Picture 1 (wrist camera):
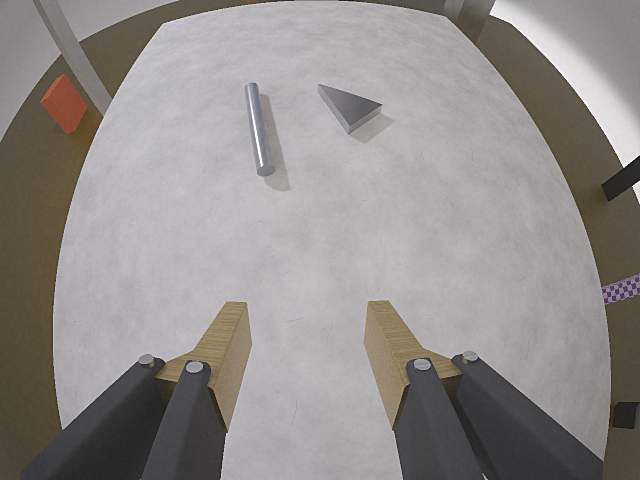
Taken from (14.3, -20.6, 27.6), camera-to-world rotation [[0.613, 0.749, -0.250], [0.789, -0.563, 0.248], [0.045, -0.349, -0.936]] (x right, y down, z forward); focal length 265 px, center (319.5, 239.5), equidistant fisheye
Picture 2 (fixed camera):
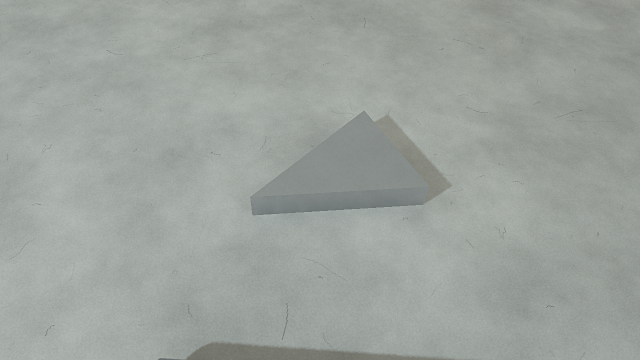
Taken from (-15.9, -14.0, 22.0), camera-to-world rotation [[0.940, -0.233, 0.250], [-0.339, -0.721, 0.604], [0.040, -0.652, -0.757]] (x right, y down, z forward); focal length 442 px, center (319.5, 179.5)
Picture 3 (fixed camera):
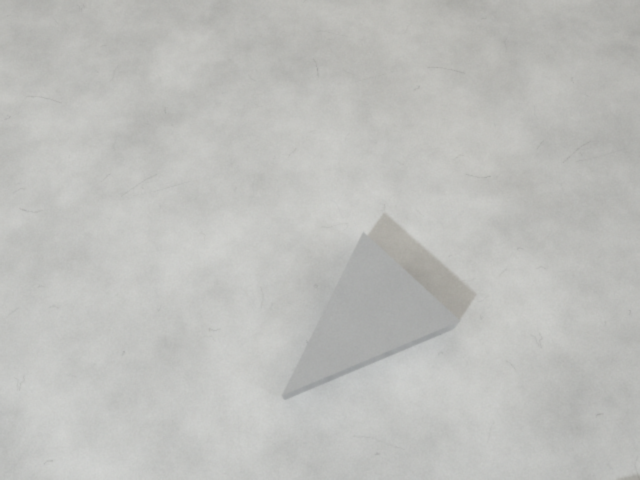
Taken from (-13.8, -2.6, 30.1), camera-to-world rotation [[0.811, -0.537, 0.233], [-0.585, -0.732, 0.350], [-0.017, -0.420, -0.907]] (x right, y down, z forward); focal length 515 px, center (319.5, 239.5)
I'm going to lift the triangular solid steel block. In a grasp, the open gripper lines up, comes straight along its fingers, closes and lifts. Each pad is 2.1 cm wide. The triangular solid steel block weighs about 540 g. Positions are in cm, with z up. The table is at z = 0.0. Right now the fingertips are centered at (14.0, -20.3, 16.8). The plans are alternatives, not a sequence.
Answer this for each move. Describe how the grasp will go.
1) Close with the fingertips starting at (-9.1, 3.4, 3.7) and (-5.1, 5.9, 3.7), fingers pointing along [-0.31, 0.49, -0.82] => The fingers miss it, and close on air.
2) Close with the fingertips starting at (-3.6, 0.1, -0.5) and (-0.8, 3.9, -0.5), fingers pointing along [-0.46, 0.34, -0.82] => A finger hits the triangular solid steel block on the way in.
